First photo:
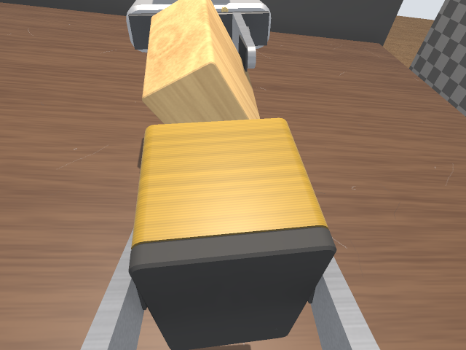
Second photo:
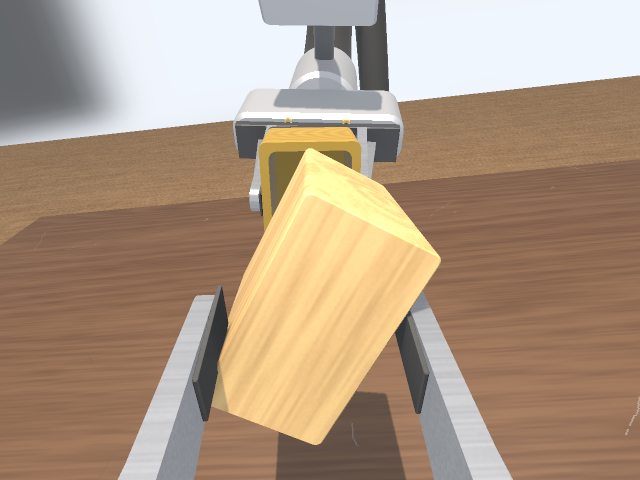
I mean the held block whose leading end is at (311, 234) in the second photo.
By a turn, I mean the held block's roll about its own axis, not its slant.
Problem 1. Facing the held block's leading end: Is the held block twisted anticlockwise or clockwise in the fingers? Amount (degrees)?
anticlockwise, 28°
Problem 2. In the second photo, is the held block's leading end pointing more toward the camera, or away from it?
away
